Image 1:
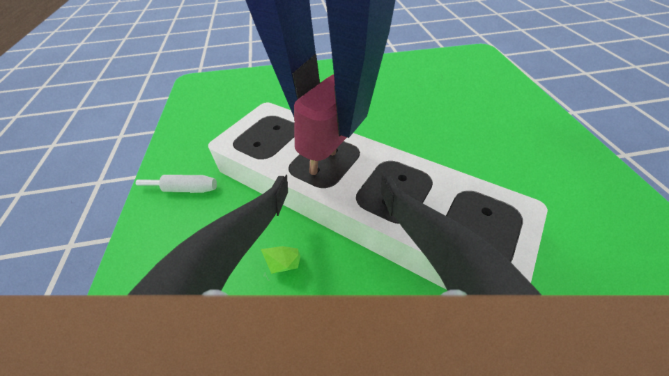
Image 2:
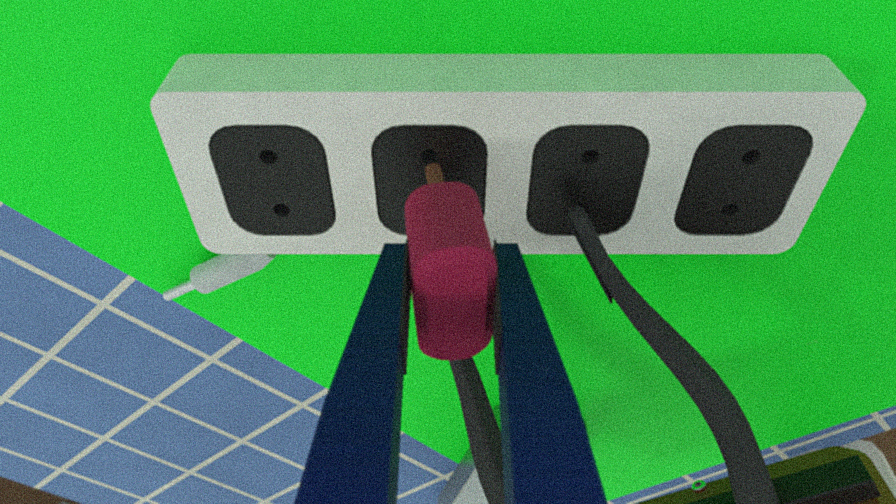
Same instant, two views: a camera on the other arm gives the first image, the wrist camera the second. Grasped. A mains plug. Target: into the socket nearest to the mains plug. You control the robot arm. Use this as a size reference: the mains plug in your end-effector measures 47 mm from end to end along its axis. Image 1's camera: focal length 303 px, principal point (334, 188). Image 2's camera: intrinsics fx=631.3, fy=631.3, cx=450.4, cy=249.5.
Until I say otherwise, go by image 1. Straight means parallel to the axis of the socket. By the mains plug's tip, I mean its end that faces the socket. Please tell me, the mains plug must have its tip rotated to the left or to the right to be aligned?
To the right.
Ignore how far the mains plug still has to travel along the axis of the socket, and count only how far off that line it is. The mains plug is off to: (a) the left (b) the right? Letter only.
a
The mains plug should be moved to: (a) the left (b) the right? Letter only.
b
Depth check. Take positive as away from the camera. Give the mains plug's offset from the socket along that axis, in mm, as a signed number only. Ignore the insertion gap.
-3.2
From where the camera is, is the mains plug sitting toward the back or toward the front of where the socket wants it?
front
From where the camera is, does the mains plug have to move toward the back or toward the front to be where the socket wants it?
back
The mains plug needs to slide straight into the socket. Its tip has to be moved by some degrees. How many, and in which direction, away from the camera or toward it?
3 degrees, toward the camera.
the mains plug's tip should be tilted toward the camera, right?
yes
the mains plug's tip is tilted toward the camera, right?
no
